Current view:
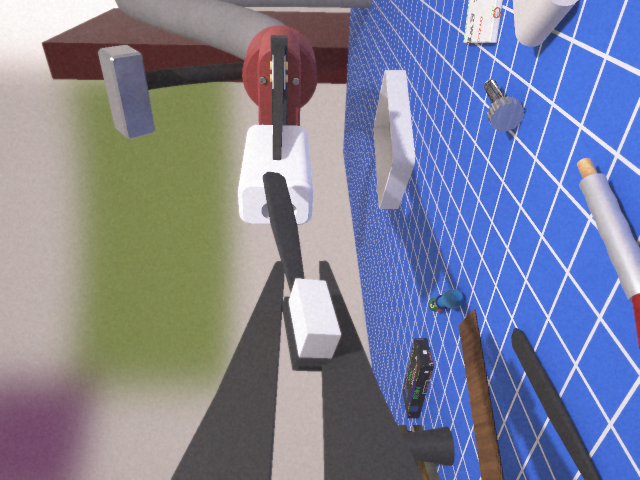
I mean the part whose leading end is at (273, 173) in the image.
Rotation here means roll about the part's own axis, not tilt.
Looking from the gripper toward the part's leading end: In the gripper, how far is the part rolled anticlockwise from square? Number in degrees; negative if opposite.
-15
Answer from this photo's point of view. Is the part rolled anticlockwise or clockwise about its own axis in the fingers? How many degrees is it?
15° clockwise
